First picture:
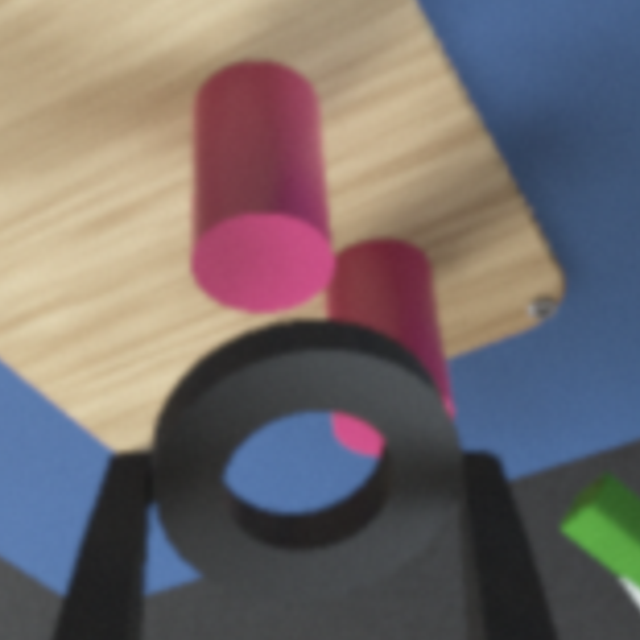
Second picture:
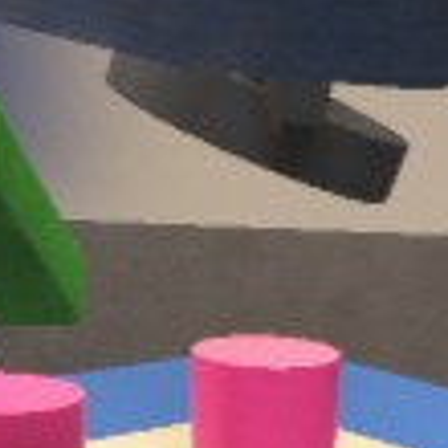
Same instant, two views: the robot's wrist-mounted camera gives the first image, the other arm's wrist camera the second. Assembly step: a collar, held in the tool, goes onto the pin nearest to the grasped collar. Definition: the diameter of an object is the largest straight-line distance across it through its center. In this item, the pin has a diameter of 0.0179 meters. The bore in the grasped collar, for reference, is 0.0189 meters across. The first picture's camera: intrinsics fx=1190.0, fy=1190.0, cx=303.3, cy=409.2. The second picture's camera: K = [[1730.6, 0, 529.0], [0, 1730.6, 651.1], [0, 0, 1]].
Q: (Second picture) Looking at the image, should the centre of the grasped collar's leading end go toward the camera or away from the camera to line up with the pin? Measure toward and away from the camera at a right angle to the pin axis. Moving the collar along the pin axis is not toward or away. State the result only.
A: away
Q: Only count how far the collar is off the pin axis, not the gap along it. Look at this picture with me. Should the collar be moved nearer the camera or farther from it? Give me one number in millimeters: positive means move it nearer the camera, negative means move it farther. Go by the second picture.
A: -4.3 mm
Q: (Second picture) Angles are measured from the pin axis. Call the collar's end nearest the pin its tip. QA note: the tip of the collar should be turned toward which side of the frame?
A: Right
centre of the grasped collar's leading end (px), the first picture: (300, 446)
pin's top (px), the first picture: (262, 266)
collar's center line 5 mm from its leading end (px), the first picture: (307, 472)
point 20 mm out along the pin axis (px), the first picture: (266, 394)
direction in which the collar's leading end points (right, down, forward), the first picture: [-0.15, -0.55, 0.82]
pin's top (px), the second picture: (266, 351)
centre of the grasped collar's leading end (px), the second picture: (248, 141)
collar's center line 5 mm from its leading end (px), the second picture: (264, 99)
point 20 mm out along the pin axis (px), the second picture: (269, 183)
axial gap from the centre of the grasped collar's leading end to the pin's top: 25.0 mm
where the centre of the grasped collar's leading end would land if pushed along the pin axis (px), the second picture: (245, 358)
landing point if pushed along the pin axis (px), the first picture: (291, 284)
